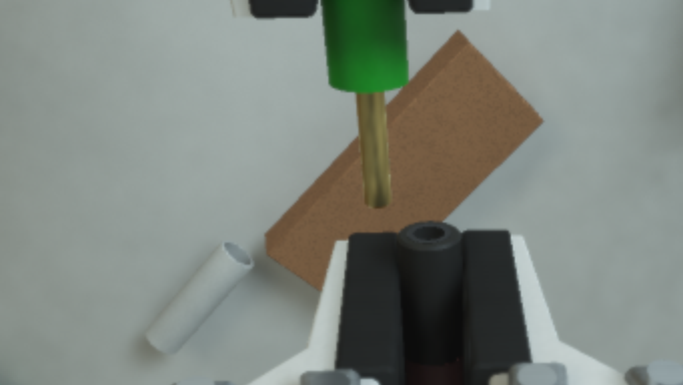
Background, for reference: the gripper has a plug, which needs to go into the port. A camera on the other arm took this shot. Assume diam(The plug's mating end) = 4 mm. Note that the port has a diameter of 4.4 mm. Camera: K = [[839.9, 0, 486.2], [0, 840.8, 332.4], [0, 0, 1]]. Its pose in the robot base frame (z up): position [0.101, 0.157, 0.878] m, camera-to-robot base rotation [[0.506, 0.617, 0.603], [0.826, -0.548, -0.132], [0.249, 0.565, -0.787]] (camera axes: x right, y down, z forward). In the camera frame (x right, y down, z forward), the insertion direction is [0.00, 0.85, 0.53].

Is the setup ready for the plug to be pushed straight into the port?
Not yet. Move the plug 7 mm right and 10 mm towards the camera. Then slide it straight in.

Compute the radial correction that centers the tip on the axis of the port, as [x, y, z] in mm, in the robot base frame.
[2.4, 4.9, 10.7]

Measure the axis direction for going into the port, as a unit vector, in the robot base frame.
[0.84, -0.53, 0.06]
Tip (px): [378, 205]
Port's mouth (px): [429, 233]
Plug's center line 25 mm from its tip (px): [365, 27]
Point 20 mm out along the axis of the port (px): [423, 87]

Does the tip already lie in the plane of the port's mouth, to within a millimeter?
Yes
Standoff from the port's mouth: 0 mm
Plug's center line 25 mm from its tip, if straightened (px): [365, 27]
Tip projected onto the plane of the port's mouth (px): [378, 206]
